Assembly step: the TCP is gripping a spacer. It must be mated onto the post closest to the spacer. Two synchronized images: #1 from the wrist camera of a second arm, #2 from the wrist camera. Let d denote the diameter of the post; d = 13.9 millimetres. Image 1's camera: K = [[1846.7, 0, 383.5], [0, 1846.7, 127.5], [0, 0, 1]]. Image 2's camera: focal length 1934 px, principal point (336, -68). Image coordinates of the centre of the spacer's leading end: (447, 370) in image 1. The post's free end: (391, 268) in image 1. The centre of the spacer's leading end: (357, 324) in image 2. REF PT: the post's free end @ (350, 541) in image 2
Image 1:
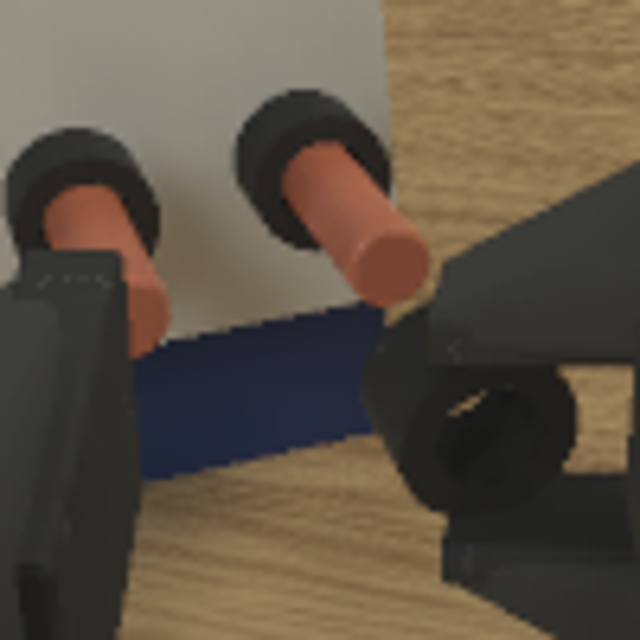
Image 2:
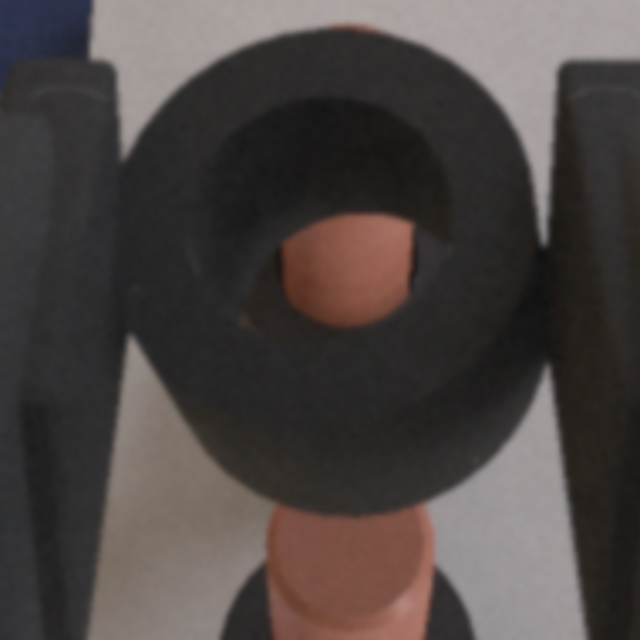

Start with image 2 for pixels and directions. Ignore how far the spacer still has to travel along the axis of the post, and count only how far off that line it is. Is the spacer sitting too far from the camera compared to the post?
Yes
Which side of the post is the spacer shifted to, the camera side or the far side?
The far side, 4 mm.
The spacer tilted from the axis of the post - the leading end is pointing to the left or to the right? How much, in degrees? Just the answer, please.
Right, 8°
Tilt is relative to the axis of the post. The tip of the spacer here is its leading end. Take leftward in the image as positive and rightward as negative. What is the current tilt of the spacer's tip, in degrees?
-8°
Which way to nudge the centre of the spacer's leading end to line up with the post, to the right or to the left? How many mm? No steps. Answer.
0 mm
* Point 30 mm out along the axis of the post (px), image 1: (454, 346)
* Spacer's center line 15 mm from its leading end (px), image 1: (485, 431)
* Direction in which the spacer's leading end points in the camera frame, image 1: [-0.31, -0.44, 0.84]
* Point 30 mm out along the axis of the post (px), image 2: (352, 413)
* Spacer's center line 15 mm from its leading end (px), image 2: (324, 230)
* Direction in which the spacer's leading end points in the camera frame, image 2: [0.14, 0.54, 0.83]
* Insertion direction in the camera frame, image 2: [0.00, 0.55, 0.83]
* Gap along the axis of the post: 37 mm
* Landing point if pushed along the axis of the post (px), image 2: (353, 498)
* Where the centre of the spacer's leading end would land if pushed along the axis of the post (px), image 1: (370, 271)
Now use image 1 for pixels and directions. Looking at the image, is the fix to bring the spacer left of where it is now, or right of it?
The fix is to bring it right.
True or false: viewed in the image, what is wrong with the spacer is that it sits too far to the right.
False
